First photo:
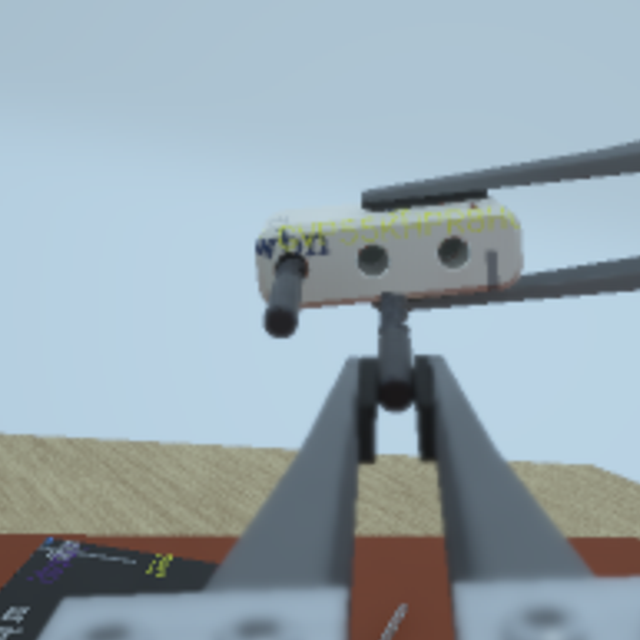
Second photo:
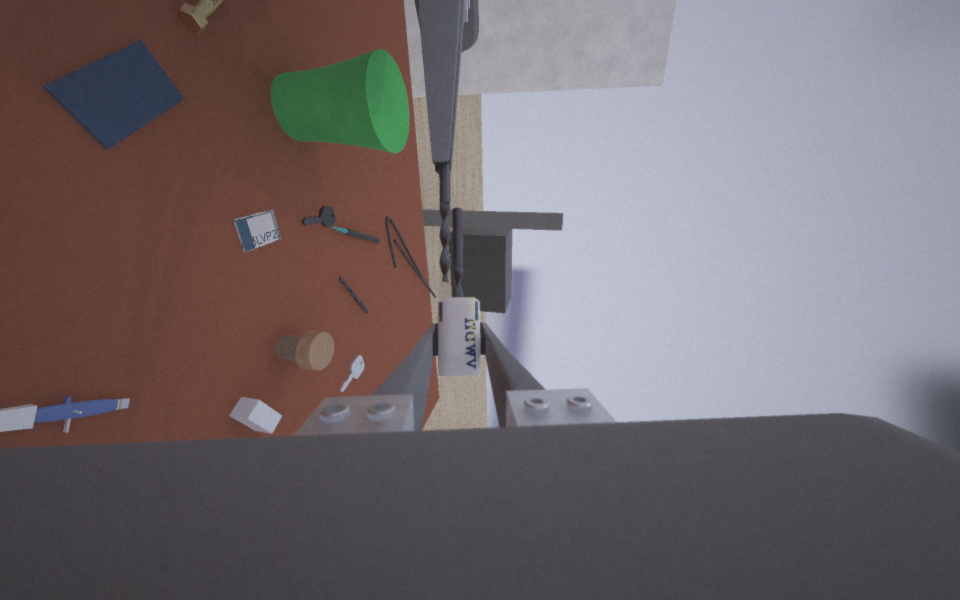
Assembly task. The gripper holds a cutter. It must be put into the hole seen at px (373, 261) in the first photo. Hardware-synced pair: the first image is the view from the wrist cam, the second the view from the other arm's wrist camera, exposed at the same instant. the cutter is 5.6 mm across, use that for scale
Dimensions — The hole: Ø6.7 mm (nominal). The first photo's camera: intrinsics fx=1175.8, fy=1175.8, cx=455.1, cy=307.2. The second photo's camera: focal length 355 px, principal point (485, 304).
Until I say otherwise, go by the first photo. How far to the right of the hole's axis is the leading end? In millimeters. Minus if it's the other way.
4

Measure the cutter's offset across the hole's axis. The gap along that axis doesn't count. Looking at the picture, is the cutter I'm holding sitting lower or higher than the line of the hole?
lower

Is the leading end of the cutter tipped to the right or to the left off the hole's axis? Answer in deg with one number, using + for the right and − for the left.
3

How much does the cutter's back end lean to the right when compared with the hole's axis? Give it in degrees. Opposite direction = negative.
-3
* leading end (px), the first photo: (393, 299)
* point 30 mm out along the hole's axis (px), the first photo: (379, 286)
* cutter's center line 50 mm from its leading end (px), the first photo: (395, 357)
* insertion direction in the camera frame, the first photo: [-0.10, -0.19, 0.98]
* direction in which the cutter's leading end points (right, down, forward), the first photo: [-0.06, -0.19, 0.98]
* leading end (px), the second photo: (445, 281)
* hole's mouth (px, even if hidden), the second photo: (458, 303)
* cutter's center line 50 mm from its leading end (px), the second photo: (444, 185)
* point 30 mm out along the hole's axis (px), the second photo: (457, 244)
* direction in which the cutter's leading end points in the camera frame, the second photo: [0.02, 0.99, -0.13]
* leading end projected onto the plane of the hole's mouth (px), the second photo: (445, 303)
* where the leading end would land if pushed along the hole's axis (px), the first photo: (390, 290)
